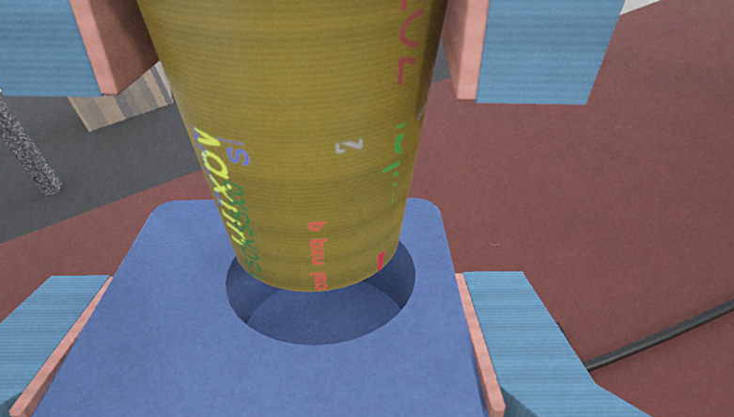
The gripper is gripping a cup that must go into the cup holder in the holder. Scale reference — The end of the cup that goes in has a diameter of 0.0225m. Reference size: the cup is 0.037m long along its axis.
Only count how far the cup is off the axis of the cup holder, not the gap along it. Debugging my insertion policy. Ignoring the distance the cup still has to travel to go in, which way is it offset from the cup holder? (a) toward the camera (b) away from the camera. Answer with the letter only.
a
